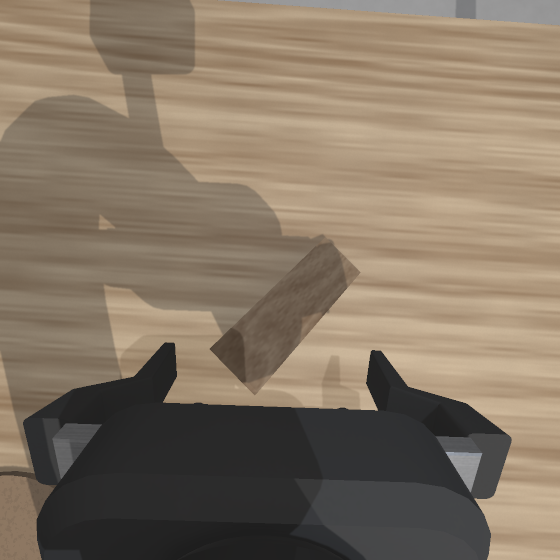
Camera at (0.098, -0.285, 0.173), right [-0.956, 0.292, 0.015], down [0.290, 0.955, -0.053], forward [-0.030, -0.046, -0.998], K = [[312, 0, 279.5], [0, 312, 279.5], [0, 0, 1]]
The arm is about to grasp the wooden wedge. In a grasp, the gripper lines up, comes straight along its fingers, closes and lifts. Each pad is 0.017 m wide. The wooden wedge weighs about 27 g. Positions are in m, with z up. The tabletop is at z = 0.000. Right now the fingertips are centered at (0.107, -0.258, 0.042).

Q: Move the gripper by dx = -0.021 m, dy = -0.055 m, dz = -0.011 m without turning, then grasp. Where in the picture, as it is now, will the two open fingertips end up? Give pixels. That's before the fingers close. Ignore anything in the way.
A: (194, 225) and (368, 232)

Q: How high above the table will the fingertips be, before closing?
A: 0.031 m

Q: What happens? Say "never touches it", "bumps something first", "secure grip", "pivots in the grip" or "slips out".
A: never touches it
